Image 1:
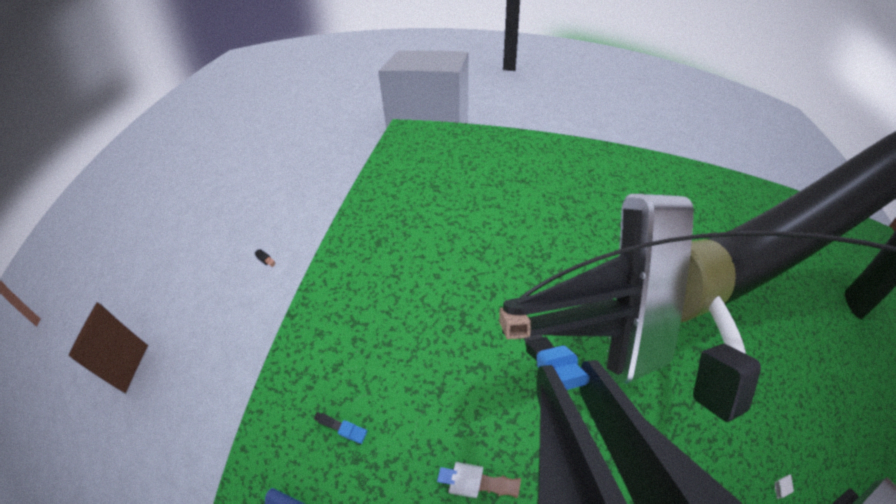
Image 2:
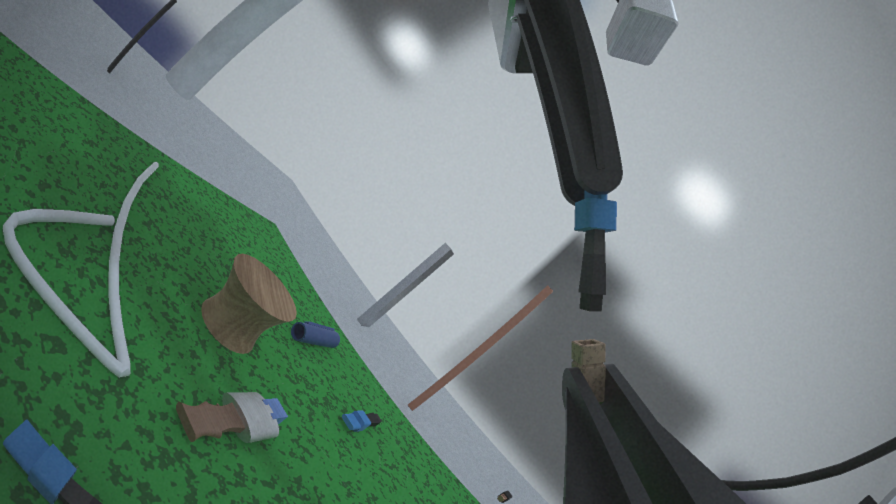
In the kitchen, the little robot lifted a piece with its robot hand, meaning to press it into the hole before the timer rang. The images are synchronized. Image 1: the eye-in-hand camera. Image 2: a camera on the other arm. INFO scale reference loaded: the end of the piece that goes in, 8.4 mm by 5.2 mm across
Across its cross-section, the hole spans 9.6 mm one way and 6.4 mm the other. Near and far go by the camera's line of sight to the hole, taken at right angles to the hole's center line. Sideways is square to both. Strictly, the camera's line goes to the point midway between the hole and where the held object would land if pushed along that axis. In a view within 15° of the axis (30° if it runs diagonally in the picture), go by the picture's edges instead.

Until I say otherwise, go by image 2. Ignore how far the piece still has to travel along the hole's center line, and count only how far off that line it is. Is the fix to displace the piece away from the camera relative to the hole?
Yes
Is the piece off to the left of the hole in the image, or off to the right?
It's off to the right.
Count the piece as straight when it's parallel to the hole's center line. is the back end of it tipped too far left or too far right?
right
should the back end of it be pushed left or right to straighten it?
left
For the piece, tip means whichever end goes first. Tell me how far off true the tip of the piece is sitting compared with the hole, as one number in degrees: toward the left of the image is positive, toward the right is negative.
7°
